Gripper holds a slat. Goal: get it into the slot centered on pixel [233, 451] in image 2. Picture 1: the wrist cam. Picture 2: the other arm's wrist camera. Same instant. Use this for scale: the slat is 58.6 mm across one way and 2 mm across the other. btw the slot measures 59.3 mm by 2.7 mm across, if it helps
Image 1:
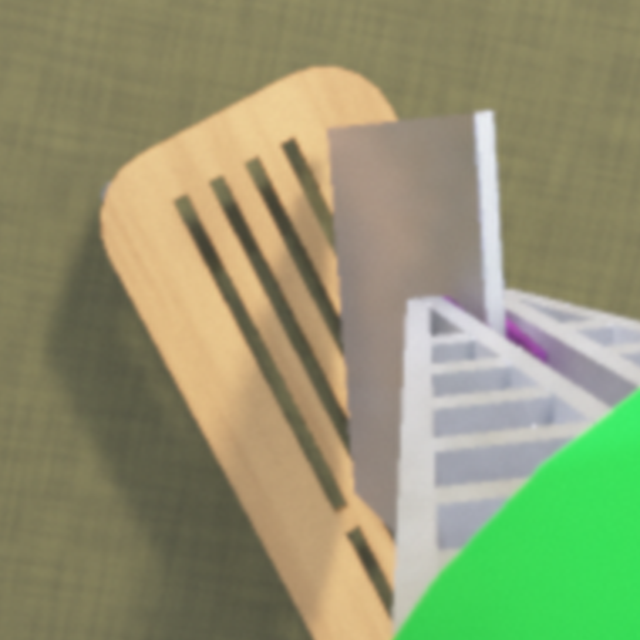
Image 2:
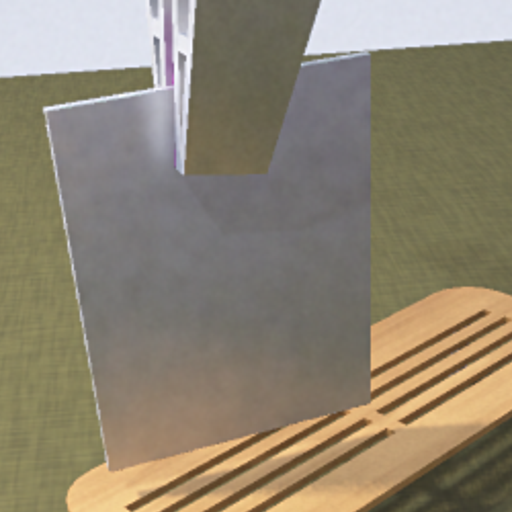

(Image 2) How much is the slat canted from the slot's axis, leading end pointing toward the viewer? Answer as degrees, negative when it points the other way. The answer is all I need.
1
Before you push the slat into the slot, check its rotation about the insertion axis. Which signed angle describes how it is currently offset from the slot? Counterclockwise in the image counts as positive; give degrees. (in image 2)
-23°
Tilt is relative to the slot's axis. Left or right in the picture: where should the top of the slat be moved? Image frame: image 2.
Right
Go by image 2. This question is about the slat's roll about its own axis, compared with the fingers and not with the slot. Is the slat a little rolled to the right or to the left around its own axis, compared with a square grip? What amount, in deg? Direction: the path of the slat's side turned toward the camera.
0 deg
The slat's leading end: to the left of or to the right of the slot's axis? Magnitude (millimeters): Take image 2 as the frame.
Right, 2 mm
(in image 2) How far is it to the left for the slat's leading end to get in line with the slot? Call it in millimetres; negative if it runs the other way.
2
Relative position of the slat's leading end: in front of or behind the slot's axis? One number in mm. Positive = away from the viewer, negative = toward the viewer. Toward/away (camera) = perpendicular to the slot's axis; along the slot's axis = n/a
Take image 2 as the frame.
-5
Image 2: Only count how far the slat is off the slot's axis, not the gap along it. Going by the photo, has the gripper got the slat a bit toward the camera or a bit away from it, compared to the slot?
A bit toward the camera, 5 mm.
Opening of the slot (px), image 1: [367, 301]
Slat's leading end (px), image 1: [346, 312]
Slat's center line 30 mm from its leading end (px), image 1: [398, 337]
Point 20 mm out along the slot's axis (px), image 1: [396, 319]
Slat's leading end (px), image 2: [242, 435]
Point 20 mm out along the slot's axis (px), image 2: [229, 369]
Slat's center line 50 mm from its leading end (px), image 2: [222, 196]
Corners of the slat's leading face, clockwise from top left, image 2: [109, 467], [364, 400], [368, 404], [112, 472]
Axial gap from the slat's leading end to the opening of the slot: 7 mm
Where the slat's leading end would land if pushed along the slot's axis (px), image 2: [243, 462]
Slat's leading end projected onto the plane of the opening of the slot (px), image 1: [338, 307]
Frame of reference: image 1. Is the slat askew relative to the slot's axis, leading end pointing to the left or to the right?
Left
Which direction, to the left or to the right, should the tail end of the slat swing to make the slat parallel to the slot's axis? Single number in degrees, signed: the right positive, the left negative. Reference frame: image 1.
-2
